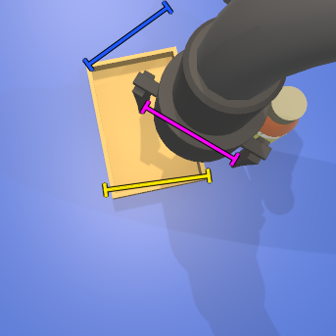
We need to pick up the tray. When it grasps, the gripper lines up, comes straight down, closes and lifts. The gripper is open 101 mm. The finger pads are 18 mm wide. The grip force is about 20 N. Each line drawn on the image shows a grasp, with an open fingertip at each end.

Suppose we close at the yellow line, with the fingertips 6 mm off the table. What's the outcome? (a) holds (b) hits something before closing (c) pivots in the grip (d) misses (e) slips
a
